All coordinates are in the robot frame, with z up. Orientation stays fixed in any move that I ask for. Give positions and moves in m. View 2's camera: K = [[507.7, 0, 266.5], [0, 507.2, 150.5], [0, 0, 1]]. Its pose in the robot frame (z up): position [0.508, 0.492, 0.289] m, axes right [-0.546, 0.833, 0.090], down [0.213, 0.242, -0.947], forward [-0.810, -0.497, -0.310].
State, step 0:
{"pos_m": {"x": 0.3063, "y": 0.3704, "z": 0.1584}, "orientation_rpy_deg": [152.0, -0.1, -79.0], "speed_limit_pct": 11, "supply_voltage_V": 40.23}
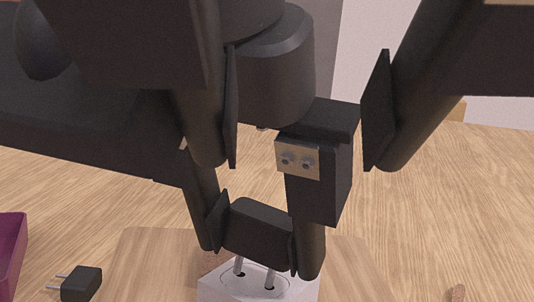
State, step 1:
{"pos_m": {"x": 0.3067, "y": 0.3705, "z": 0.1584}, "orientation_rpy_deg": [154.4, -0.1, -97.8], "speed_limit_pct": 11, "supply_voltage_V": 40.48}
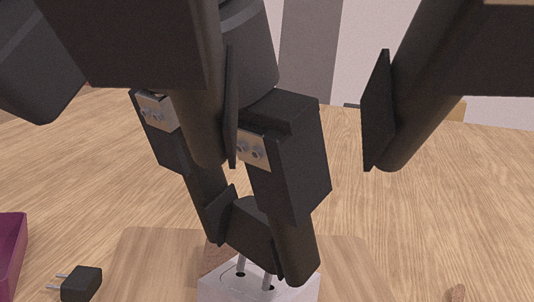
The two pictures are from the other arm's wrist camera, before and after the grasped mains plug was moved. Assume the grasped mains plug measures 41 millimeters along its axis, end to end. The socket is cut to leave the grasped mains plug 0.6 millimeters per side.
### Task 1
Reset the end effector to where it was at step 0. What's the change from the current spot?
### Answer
{"x": -0.0004, "y": -0.0001, "z": 0.0000}
